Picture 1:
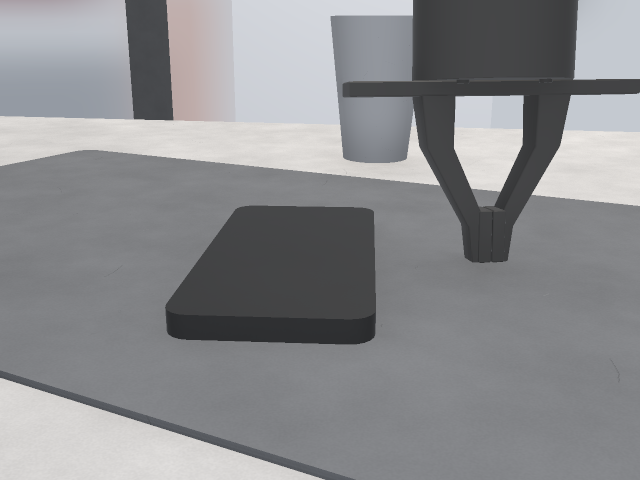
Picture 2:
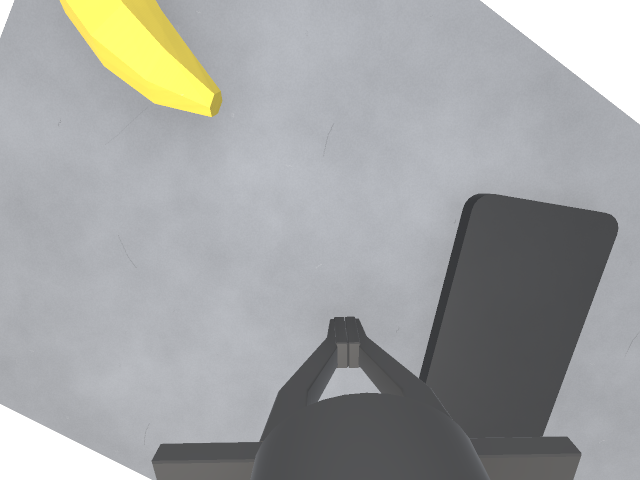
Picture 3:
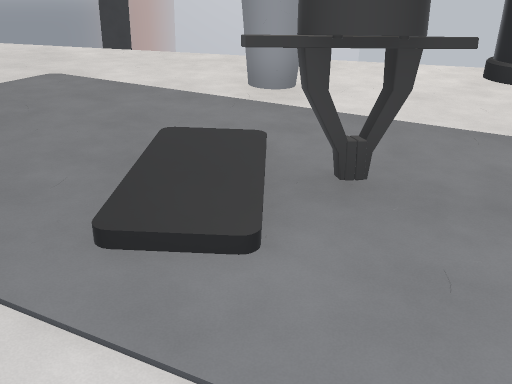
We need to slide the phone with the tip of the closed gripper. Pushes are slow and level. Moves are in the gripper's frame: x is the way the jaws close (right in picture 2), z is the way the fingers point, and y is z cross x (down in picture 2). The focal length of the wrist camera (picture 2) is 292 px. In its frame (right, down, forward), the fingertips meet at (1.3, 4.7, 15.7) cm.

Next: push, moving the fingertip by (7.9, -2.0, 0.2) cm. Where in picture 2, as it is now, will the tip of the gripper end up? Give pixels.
(495, 289)

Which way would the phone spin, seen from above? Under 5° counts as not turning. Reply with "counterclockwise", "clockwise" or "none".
clockwise

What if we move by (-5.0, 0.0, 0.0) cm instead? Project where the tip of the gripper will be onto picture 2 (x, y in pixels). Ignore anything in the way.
(251, 330)

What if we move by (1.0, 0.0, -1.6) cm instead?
(368, 347)

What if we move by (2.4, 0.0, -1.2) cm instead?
(394, 340)
